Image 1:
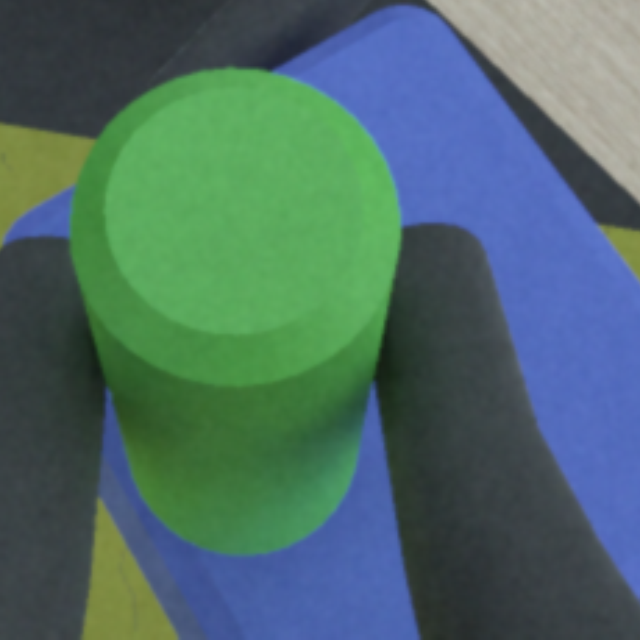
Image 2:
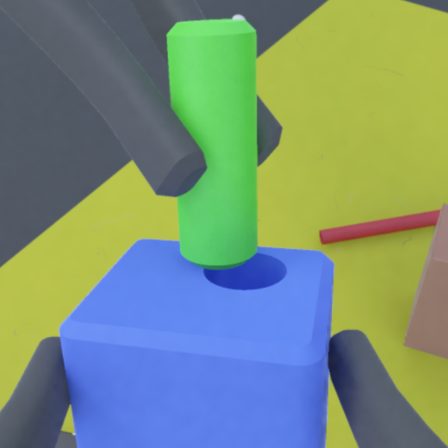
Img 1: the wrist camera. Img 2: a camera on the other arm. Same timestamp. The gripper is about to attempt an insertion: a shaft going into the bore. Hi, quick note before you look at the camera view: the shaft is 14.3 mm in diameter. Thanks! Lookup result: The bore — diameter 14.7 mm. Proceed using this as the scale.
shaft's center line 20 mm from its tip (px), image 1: [239, 348]
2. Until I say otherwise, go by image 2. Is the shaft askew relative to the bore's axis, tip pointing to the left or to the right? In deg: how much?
0°
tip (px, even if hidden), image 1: [242, 439]
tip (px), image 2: [219, 256]
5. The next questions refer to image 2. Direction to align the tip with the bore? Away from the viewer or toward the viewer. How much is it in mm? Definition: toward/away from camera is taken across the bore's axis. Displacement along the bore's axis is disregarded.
5 mm toward
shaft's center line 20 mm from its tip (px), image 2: [215, 151]
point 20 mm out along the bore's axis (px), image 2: [243, 160]
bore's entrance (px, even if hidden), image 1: [252, 326]
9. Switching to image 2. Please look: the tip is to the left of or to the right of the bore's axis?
left
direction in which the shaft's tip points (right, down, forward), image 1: [0.03, 0.50, 0.87]
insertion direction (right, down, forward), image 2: [0.04, 0.93, 0.36]
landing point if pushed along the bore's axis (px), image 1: [242, 440]
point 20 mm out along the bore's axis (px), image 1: [251, 219]
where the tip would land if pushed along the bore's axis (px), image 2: [219, 257]
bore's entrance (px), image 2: [244, 269]
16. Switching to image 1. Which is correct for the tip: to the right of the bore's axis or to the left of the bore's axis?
left
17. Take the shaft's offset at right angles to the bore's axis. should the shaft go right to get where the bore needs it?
yes
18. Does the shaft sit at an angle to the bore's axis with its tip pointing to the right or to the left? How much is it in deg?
0°
